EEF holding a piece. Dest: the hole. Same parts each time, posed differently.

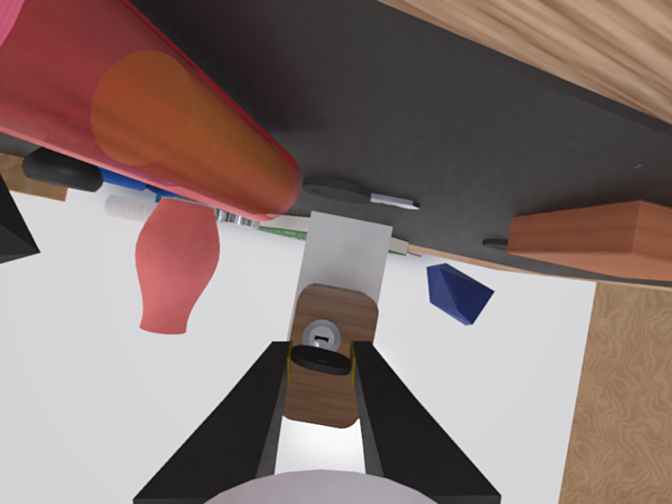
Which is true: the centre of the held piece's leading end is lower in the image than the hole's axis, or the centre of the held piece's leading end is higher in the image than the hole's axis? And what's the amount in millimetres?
0.1 mm higher
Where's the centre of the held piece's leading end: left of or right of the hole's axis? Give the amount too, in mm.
0.0 mm
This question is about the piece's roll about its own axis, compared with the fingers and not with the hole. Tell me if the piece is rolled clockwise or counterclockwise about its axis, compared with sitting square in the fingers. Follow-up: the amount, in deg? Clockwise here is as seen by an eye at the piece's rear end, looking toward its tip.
13° clockwise
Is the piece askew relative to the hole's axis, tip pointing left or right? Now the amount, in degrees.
0°
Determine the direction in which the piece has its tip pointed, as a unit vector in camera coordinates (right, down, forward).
[-0.03, -0.02, 1.00]

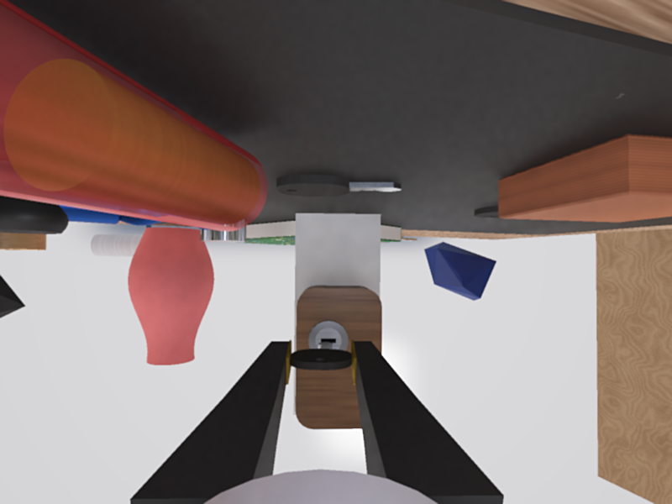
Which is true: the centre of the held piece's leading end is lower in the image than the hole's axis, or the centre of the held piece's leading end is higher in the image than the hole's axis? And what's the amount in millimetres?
1.1 mm lower
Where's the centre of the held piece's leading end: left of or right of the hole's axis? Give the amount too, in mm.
1.3 mm left
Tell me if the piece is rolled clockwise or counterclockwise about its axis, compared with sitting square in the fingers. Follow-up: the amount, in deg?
0°
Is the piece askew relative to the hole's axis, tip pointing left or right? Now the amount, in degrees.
4° right
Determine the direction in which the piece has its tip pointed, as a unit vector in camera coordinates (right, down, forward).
[0.03, 0.03, 1.00]

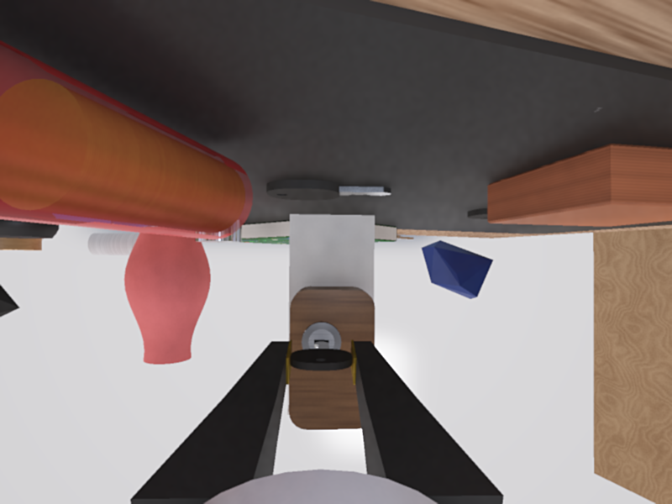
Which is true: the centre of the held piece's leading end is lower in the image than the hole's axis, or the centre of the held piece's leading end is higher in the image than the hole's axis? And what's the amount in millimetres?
0.0 mm
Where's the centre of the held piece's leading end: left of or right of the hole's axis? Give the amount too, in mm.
0.0 mm
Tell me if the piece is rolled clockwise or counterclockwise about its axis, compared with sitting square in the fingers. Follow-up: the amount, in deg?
0°
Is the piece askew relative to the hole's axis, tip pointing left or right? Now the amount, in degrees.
0°
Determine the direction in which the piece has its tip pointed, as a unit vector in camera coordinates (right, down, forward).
[-0.03, 0.02, 1.00]

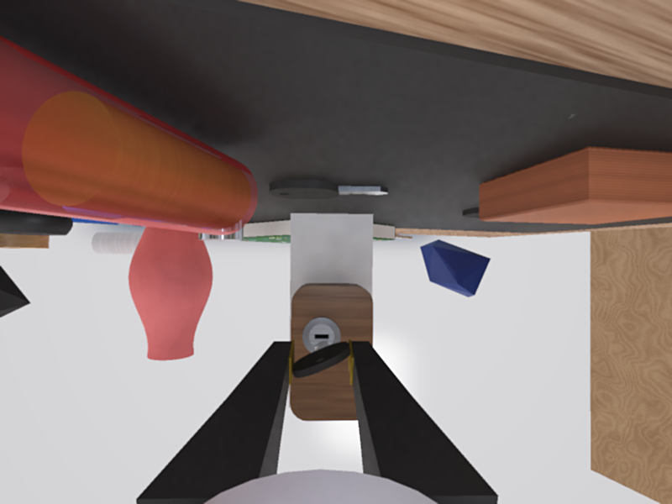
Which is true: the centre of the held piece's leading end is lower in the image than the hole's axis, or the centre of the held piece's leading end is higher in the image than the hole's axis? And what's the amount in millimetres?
1.4 mm lower
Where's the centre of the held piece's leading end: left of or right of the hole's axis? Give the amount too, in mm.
0.0 mm
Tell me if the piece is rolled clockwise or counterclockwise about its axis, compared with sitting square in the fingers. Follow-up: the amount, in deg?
23° counterclockwise
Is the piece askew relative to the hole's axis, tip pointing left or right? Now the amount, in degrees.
0°
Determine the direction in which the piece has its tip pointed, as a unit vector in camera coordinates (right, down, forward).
[-0.03, 0.02, 1.00]

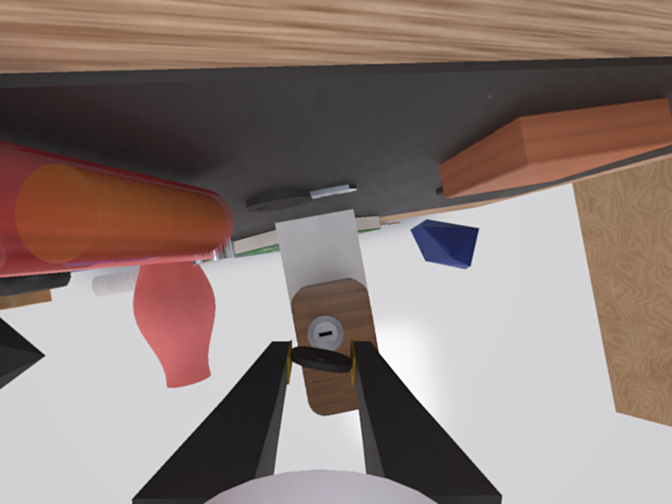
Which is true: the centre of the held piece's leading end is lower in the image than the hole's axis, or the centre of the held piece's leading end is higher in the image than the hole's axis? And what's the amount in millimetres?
1.0 mm lower
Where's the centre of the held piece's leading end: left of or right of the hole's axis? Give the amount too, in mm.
2.1 mm left
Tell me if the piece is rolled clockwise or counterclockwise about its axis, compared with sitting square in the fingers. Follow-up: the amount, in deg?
10° clockwise
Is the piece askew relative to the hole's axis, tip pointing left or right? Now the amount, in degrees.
0°
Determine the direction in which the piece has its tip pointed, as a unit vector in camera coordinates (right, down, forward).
[-0.03, 0.02, 1.00]

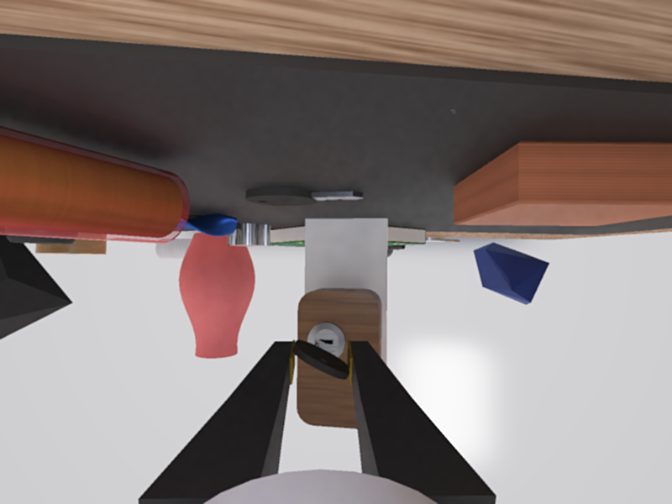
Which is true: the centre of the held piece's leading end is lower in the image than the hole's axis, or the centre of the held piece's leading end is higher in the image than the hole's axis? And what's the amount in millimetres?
1.2 mm higher
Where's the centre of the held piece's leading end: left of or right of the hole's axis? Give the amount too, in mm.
0.4 mm left
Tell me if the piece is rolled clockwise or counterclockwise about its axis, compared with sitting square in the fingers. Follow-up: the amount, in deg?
27° clockwise
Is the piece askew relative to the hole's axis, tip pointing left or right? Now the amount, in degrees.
11° left
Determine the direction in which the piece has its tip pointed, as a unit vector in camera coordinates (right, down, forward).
[-0.03, 0.02, 1.00]

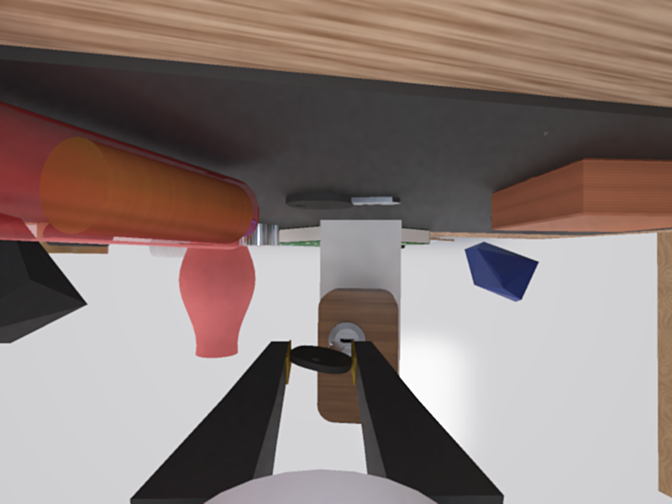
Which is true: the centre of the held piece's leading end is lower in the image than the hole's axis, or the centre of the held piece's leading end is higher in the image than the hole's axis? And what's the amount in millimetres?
1.9 mm higher
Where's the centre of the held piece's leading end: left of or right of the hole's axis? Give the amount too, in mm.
2.4 mm left
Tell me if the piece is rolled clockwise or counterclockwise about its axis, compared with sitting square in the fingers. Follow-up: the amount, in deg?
10° clockwise
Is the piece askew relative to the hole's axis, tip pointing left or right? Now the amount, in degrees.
9° right
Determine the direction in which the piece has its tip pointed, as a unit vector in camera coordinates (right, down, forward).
[0.26, 0.02, 0.97]

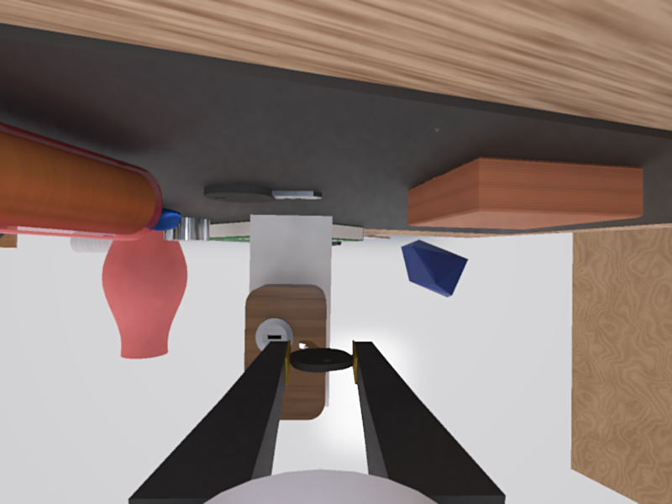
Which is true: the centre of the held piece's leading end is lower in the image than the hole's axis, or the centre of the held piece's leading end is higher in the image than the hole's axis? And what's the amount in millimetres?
0.3 mm higher
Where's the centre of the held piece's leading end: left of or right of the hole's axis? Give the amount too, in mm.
16.0 mm right
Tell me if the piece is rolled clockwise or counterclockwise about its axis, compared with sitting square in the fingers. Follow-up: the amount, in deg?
0°
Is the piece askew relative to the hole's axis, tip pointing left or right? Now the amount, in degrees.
17° left
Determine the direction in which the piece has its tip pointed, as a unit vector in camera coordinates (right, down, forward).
[-0.32, -0.02, 0.95]
